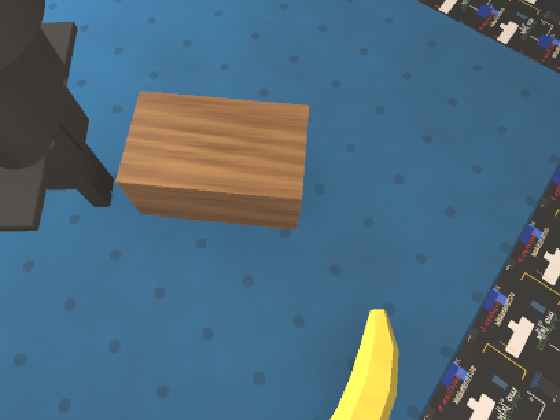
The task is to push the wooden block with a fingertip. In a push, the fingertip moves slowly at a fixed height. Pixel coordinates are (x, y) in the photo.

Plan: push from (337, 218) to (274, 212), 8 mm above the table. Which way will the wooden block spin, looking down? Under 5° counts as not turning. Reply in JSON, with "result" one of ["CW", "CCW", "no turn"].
{"result": "CW"}

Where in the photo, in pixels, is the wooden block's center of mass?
(220, 162)
